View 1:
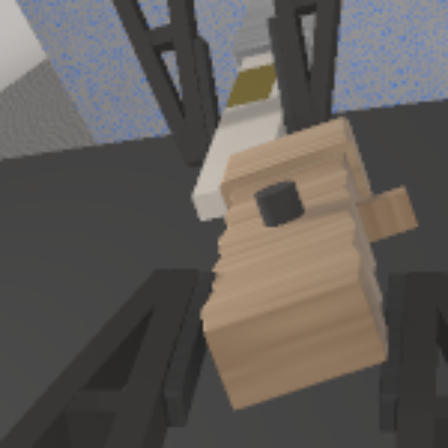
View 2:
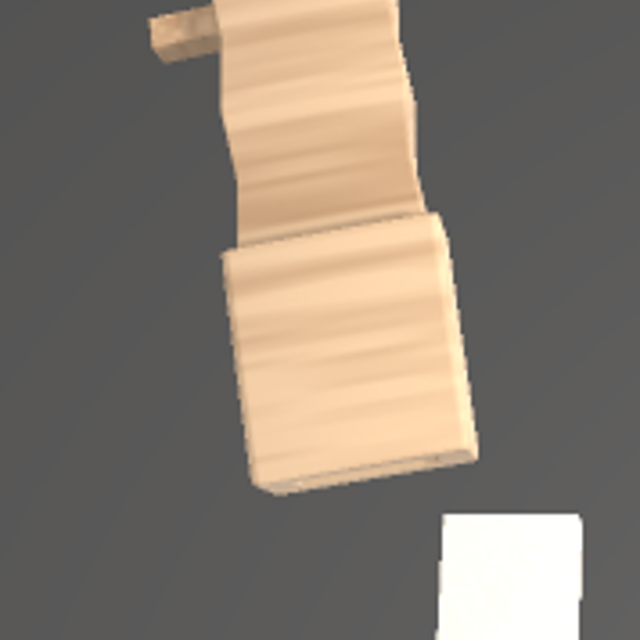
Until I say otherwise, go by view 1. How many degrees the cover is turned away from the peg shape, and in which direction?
4° counterclockwise

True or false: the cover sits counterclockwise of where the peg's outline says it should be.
True.

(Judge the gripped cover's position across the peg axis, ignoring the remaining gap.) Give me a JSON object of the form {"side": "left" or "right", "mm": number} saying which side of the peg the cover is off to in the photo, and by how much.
{"side": "right", "mm": 9.2}

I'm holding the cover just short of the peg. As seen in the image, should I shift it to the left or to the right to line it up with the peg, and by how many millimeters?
To the left, 9.2 mm

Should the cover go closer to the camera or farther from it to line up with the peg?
Farther

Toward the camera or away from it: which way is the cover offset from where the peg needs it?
Toward

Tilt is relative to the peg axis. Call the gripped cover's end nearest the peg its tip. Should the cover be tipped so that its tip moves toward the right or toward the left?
Its tip should move toward the right.

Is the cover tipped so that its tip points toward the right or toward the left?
Its tip points toward the left.

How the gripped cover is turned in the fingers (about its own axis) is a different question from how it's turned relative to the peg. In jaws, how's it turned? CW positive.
-18°

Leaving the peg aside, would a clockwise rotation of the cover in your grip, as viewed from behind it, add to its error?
No

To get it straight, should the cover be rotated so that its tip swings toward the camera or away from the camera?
Toward the camera

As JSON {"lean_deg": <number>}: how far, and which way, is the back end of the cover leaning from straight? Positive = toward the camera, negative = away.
{"lean_deg": 16}

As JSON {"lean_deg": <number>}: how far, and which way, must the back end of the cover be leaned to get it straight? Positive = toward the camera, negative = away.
{"lean_deg": -16}
